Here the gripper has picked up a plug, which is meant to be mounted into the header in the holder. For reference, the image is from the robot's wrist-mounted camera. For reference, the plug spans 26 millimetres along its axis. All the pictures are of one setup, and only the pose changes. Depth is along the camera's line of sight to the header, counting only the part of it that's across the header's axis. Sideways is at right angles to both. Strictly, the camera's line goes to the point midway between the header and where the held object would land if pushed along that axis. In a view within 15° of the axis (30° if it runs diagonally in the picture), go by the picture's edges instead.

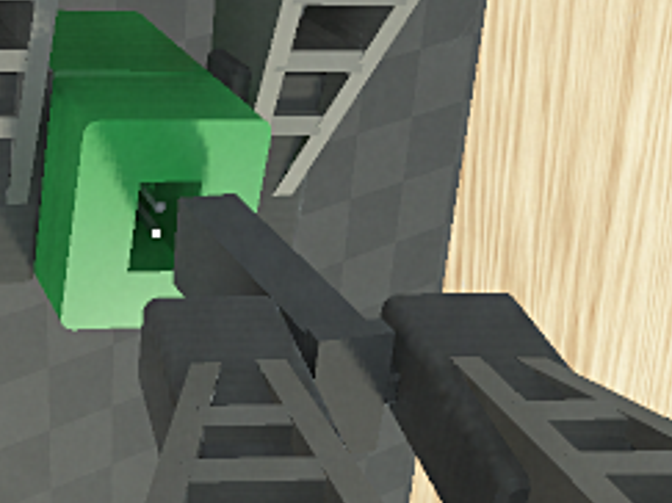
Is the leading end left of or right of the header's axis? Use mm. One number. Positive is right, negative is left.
+1.9
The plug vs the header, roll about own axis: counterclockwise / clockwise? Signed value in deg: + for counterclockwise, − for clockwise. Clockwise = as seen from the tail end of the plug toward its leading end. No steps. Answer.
+4
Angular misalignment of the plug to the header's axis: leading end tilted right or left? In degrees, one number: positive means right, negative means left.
-1
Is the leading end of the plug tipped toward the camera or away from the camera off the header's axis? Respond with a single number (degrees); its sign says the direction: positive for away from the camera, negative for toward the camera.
0

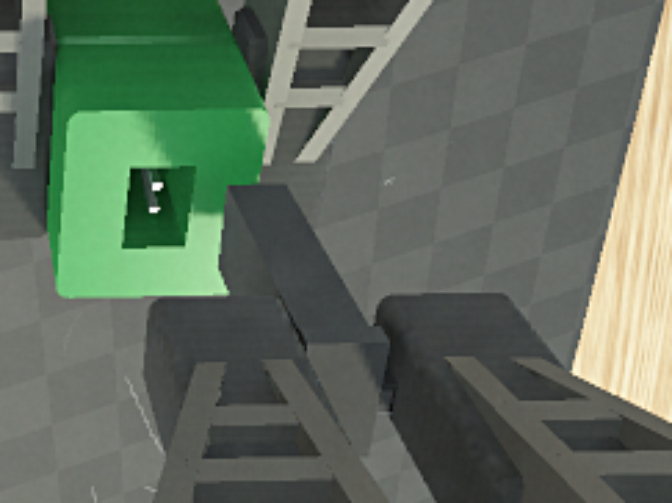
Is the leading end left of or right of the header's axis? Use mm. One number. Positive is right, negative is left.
+7.0
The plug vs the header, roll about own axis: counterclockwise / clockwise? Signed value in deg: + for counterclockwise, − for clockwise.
0
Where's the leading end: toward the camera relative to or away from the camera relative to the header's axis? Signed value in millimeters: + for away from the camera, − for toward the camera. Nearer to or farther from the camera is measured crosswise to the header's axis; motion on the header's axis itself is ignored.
+2.8
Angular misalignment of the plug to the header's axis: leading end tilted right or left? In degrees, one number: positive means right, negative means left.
-3
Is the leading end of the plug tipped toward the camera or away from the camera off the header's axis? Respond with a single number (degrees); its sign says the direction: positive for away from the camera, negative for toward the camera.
+9

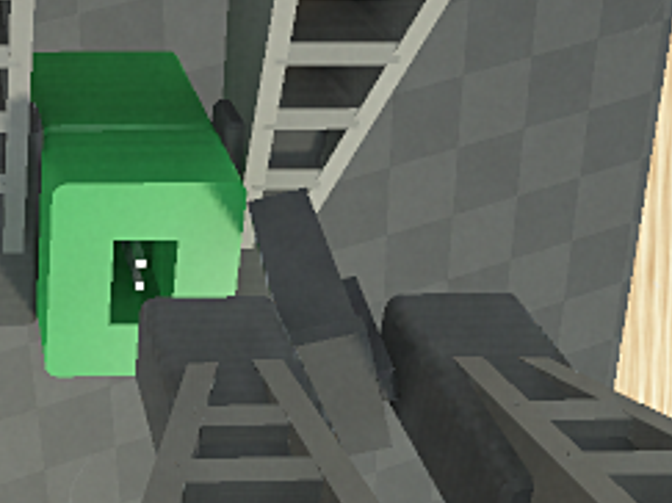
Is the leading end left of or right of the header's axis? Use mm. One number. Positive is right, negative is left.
+13.0
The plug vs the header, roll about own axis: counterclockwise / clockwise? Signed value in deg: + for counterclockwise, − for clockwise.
+18
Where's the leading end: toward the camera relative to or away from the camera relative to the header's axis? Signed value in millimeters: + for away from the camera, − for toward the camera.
-0.6
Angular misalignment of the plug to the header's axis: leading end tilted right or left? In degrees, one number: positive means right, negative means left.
+5
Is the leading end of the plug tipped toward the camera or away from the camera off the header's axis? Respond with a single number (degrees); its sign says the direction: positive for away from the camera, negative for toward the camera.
+5

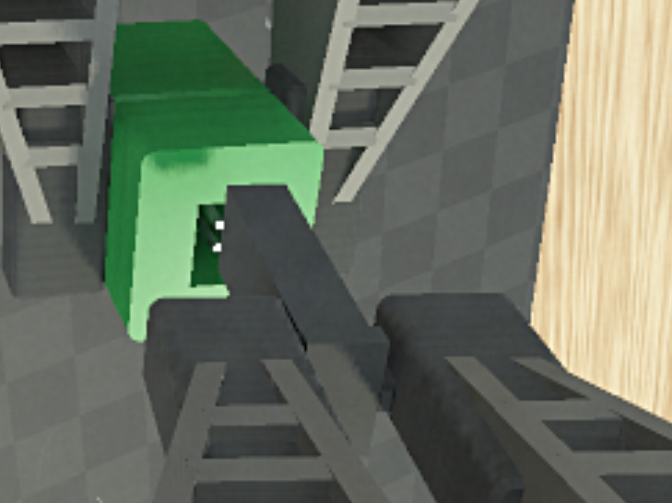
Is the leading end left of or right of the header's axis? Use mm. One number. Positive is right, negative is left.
+2.9
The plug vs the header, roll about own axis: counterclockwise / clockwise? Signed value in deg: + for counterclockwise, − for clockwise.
0
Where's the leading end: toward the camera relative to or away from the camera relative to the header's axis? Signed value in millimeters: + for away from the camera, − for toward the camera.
-4.7
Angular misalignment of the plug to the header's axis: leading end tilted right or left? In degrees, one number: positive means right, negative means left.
+5
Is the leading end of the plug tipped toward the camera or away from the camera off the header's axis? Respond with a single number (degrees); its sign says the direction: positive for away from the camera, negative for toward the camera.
+5

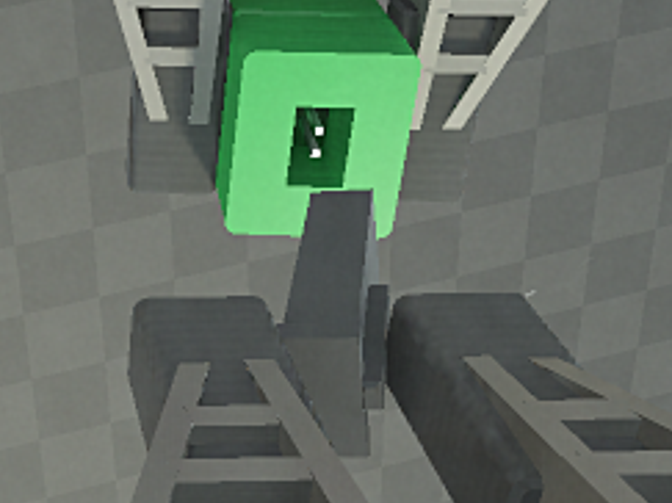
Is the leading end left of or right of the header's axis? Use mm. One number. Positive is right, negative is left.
-0.8
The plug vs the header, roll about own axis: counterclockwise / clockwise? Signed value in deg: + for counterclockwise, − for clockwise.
+12
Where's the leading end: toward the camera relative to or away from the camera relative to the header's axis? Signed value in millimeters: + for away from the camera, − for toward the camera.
-1.9
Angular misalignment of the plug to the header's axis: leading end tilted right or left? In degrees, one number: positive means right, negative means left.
+13
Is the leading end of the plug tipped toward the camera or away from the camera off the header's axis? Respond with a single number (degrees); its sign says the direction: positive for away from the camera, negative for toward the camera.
+7

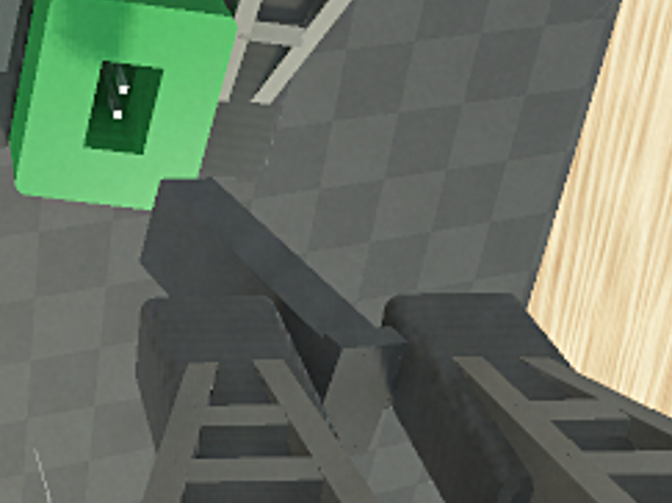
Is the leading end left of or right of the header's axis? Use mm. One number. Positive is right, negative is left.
+1.0
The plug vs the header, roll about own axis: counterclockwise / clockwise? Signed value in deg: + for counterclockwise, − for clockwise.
0
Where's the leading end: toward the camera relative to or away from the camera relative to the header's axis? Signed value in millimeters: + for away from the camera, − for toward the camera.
+5.3
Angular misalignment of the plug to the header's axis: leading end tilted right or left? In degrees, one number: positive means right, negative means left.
-17
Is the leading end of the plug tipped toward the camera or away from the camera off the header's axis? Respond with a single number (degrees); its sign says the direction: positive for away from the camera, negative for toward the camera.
-9

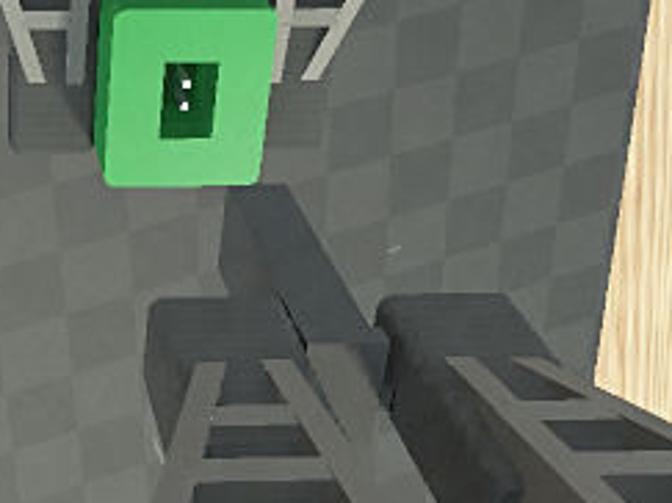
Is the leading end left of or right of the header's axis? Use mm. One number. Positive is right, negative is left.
0.0
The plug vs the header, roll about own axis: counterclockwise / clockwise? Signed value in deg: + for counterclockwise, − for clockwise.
0
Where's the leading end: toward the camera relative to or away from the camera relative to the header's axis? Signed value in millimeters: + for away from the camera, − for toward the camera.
0.0
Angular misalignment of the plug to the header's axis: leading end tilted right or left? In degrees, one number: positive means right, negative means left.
0
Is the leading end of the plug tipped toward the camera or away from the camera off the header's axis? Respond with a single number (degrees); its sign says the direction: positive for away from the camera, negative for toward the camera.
0

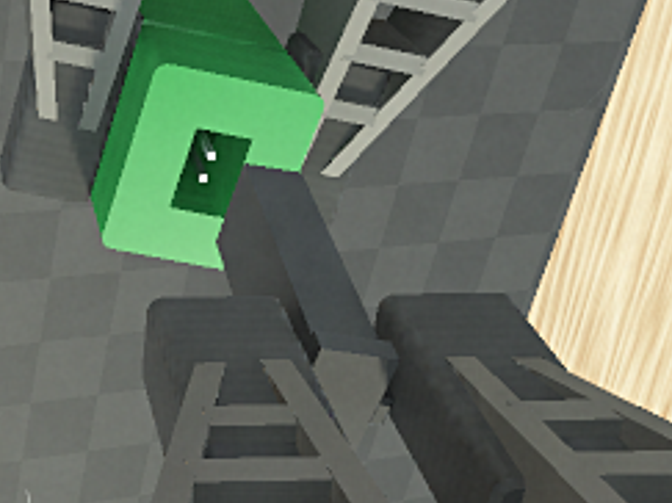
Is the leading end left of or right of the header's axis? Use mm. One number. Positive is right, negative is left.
+2.4
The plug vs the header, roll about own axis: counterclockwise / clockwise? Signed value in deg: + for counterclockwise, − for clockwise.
+2
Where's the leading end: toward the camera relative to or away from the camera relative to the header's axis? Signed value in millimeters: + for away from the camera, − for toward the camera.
-3.4
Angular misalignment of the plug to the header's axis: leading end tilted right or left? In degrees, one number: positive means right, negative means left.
+3
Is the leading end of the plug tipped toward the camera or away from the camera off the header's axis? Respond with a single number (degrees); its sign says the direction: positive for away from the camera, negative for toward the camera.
-4
